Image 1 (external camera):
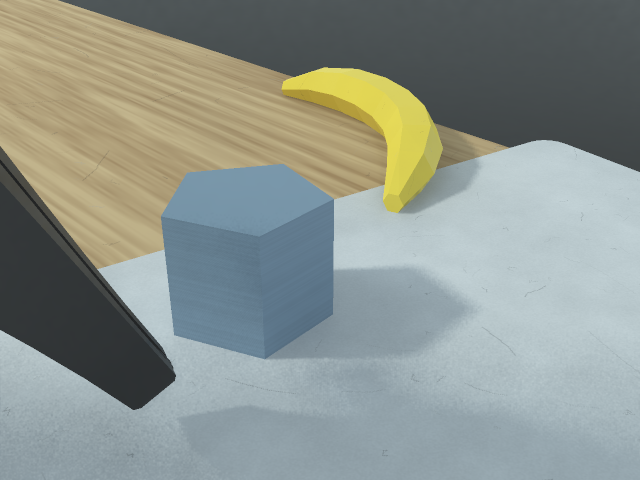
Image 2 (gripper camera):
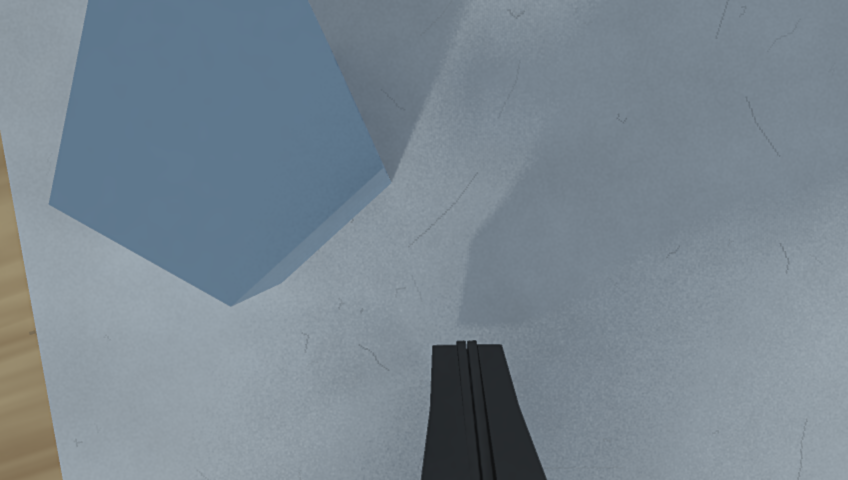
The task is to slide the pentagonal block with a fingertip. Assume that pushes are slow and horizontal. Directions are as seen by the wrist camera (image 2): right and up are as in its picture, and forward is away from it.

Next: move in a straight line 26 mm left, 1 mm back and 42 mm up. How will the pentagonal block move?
It slides, and turns counterclockwise by about 20° (seen from above).

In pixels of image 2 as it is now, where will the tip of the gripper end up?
(335, 153)

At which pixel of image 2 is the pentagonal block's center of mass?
(243, 146)

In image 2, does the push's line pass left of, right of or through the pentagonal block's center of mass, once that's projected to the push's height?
Right of it

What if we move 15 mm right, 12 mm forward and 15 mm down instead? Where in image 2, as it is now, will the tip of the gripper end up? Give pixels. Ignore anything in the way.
(533, 425)
